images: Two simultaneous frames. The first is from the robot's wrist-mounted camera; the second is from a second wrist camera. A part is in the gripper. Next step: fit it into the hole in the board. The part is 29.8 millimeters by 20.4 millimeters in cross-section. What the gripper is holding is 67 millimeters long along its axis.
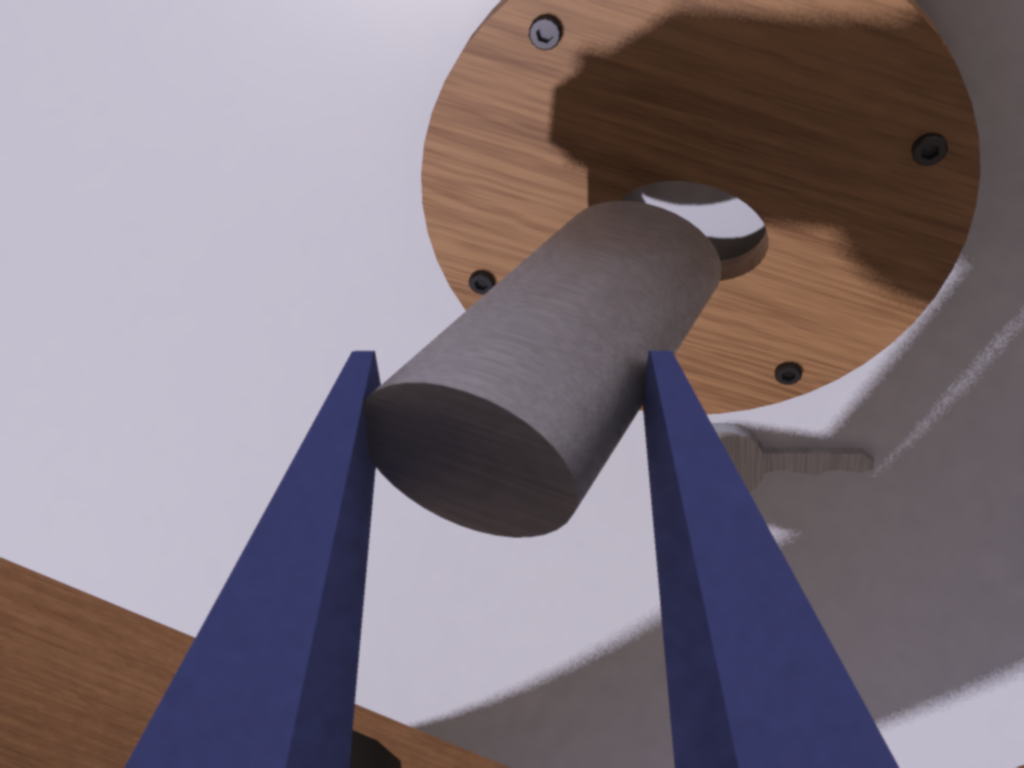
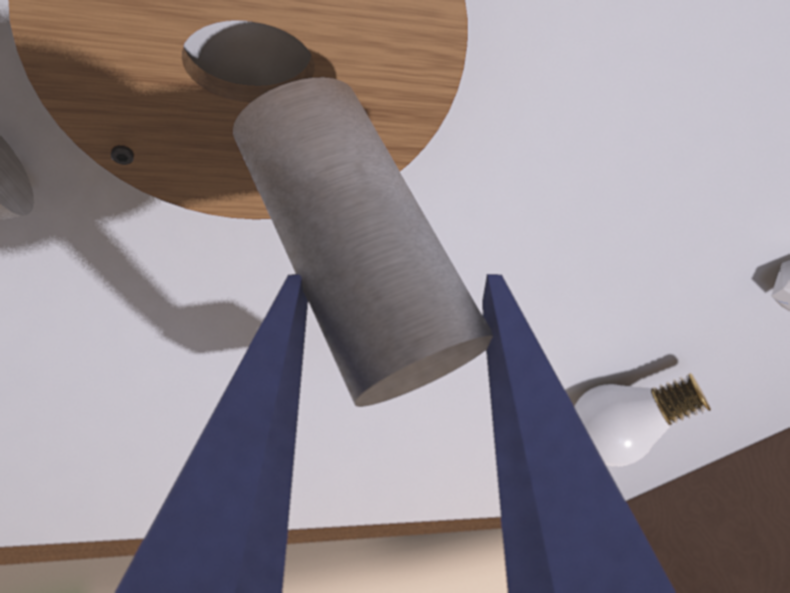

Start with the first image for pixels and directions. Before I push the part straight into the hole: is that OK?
Not yet. Swing the part's tail end 14.8° right and 10.8° farther from the camera, pivoting on its tip. Twist it 12.4° clockwise, as seen from its tail end. Shift the part 0.88 cm right and 0.43 cm farther from the camera. Then push it straight in.
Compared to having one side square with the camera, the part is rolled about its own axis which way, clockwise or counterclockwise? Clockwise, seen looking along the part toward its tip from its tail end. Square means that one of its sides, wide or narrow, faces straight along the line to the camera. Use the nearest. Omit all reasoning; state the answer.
Counterclockwise
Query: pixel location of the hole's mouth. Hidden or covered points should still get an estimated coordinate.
(689, 233)
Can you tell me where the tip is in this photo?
(639, 257)
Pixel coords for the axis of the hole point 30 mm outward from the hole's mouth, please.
(684, 328)
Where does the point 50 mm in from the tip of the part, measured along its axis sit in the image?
(522, 392)
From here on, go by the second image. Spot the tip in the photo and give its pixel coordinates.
(295, 116)
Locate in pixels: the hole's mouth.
(250, 64)
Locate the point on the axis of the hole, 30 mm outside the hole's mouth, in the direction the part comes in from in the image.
(255, 148)
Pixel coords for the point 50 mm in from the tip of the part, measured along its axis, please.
(387, 295)
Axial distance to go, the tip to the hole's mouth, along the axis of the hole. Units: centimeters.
1.59 cm
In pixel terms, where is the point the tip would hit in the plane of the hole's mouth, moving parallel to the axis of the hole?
(290, 74)
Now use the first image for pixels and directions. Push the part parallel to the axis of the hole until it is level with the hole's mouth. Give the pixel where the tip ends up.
(645, 211)
